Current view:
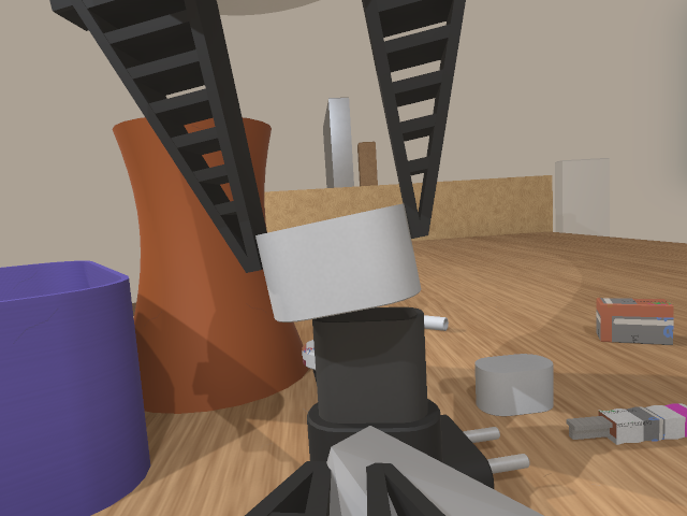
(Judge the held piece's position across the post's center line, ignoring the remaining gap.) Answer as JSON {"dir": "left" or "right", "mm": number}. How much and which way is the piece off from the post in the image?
{"dir": "left", "mm": 4}
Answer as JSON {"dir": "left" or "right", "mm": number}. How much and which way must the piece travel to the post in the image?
{"dir": "right", "mm": 4}
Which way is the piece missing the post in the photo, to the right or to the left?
It's missing it to the left.
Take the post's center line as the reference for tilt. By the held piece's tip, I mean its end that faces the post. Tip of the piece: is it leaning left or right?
Right.
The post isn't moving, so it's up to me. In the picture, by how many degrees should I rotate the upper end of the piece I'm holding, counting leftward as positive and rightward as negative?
-9°
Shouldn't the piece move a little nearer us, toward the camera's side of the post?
No
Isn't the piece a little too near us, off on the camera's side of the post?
Yes
